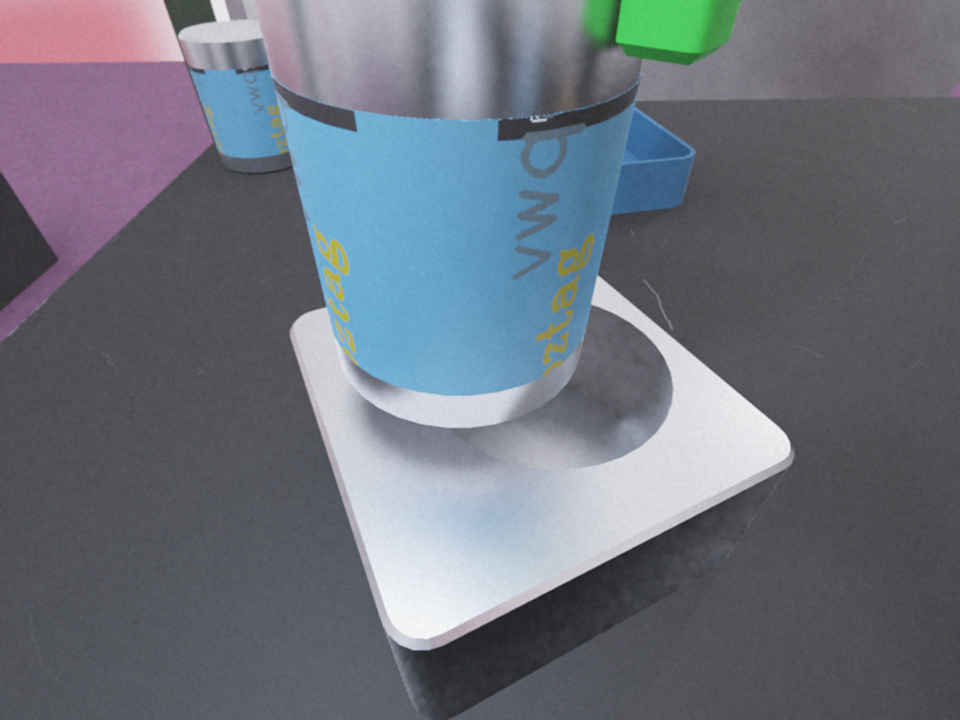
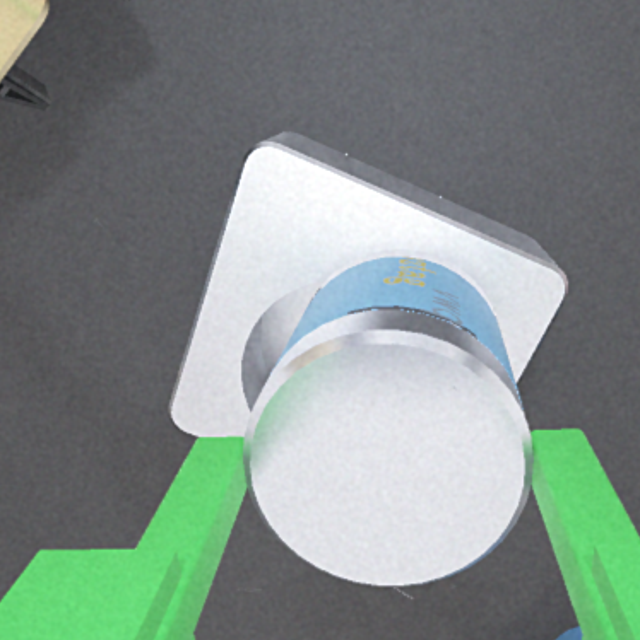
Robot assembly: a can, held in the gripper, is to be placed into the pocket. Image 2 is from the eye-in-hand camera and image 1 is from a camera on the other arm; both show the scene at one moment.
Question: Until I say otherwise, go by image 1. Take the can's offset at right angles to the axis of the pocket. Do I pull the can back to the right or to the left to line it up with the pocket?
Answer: right

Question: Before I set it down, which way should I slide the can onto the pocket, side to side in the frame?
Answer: Right

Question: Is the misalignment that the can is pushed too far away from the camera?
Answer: Yes

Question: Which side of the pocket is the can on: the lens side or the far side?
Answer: the far side

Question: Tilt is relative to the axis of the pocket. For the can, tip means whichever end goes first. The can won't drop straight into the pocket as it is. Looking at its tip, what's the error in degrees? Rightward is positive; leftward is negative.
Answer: -2°

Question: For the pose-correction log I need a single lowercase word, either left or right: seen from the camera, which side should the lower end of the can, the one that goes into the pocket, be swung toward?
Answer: right

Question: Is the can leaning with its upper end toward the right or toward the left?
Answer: Its upper end is leaning toward the right.
